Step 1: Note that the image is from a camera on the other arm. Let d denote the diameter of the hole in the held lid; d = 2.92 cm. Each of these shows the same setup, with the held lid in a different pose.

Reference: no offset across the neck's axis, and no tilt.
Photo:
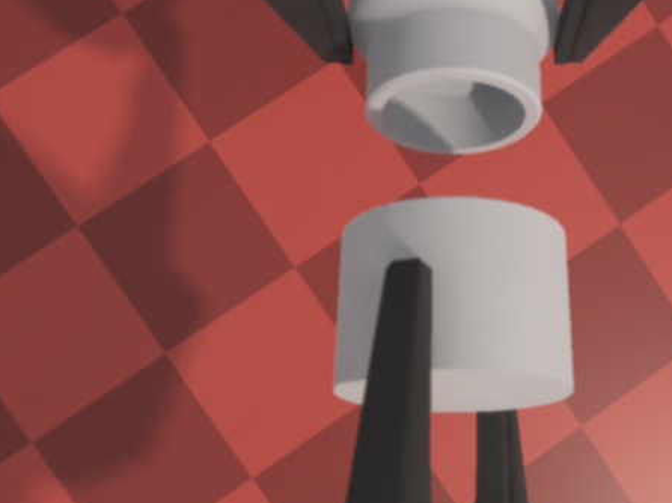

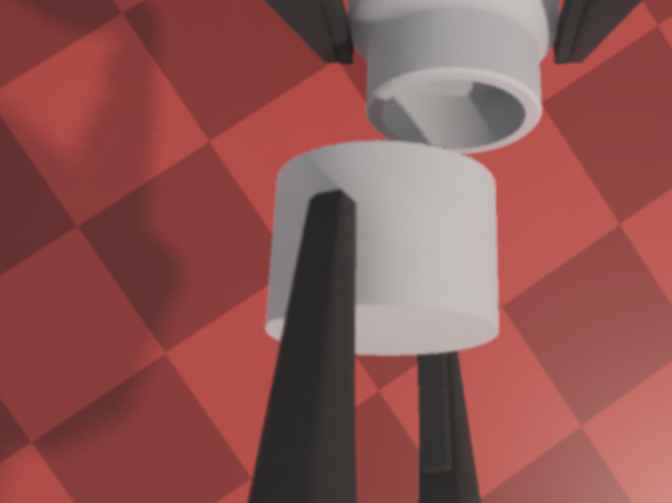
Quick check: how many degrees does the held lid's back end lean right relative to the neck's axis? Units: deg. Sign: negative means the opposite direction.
0
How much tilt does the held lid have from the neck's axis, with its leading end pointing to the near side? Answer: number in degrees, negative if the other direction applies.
+2
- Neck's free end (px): [453, 117]

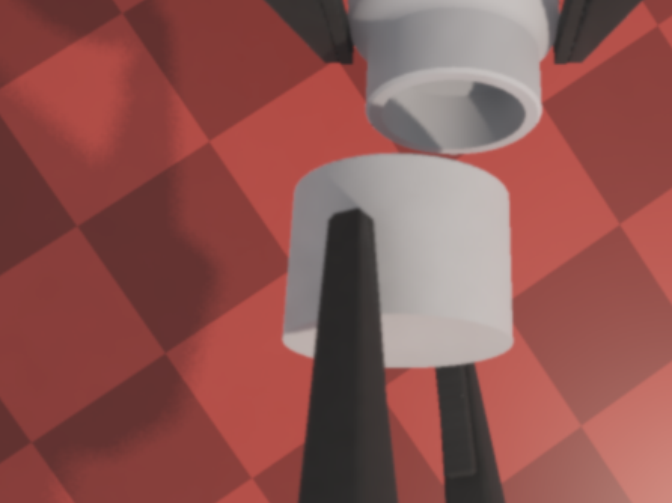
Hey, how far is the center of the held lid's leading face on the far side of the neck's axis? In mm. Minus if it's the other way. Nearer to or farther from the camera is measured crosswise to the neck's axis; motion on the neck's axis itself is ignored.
+2.6
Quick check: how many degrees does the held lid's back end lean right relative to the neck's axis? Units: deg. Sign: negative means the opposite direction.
0
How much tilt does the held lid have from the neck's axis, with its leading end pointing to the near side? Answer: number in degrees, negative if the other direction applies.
0
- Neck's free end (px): [453, 117]

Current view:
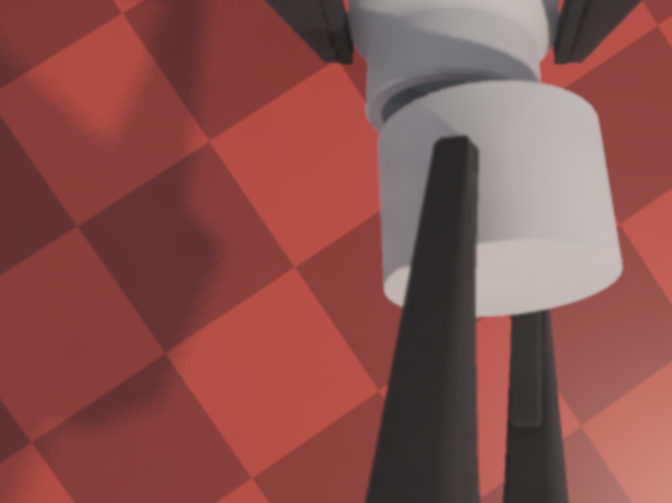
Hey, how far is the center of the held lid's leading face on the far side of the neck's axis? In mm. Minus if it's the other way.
-5.0
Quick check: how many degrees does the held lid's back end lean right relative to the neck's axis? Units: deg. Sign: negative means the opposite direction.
+4
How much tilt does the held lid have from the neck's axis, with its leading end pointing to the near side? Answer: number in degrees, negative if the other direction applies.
-1
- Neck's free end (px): [453, 117]

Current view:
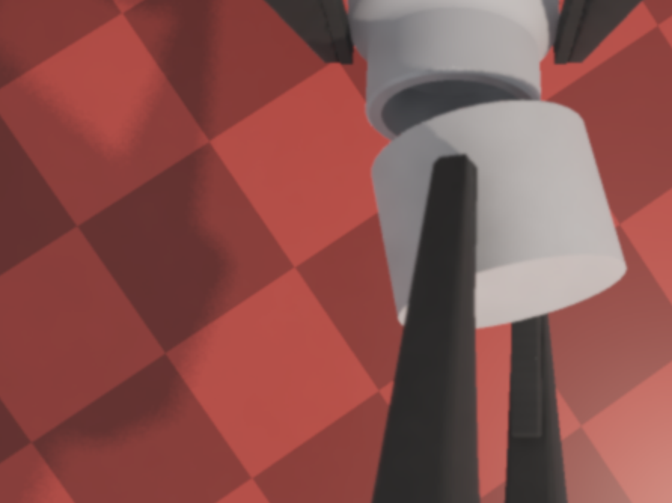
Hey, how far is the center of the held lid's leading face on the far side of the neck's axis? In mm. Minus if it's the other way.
-2.5
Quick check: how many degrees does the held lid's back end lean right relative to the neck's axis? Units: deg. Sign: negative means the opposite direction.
+12
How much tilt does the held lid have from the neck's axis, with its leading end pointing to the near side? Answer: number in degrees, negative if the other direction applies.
+2
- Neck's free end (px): [453, 117]

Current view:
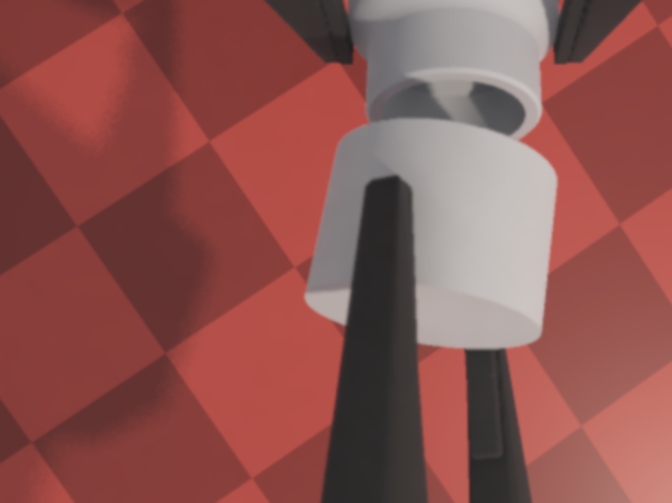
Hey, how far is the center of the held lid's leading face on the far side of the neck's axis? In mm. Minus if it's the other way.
-3.8
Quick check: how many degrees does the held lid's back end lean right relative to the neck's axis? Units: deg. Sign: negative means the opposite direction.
-8
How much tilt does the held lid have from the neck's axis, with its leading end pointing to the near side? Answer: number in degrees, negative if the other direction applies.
+1
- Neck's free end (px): [453, 117]

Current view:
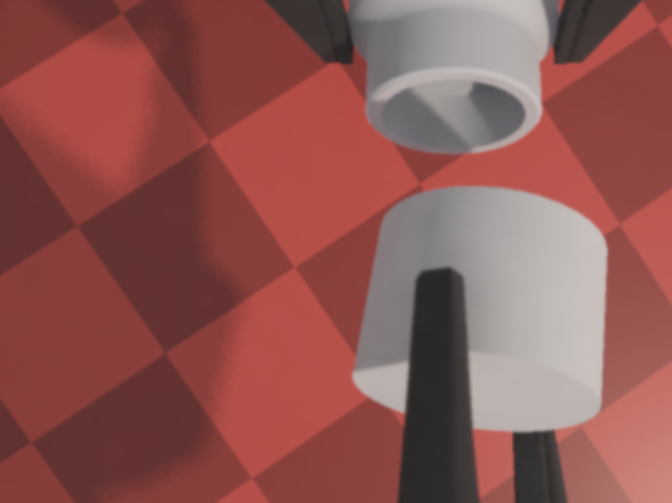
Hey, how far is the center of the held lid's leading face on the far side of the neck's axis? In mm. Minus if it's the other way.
-1.5
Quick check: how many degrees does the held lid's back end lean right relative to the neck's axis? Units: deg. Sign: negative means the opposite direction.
-7
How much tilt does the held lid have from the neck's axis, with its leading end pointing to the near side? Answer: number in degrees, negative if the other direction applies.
-7
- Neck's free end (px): [453, 117]

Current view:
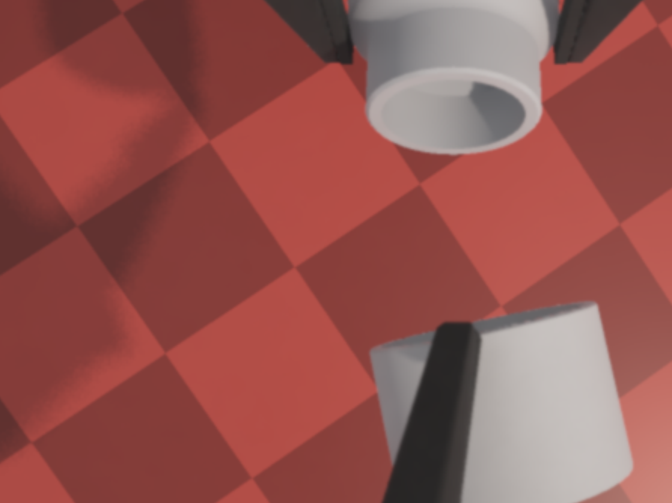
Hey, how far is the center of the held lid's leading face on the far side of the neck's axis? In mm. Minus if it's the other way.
+0.4
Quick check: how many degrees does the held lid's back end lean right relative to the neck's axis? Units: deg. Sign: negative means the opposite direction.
+12
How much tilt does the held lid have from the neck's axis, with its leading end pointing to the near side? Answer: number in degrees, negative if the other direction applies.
+17
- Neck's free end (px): [453, 117]
